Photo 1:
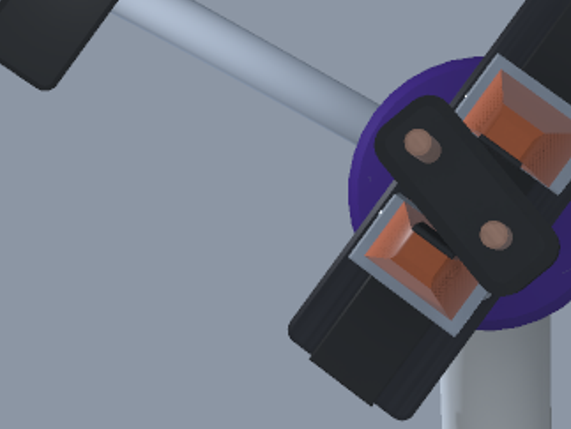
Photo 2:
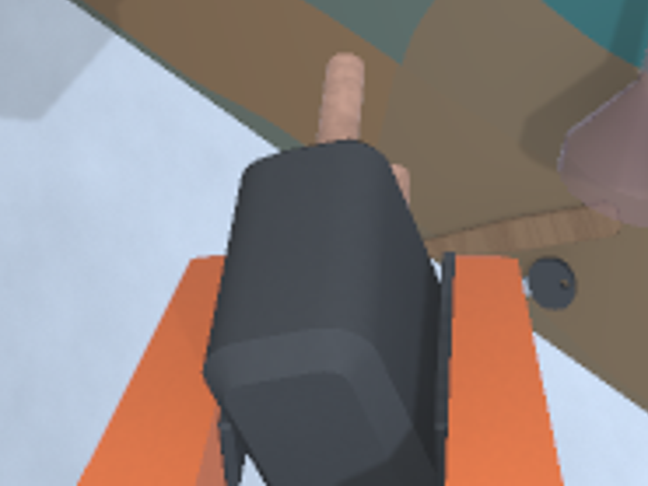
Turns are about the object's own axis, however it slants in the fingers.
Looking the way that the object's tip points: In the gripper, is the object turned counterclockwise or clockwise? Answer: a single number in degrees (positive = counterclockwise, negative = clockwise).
14
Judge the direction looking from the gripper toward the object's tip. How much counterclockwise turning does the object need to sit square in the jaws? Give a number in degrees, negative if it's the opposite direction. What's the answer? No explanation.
-14
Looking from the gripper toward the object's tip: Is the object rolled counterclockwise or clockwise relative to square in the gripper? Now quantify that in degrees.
Counterclockwise, 14°
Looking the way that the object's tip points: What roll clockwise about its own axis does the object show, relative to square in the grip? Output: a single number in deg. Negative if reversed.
-14
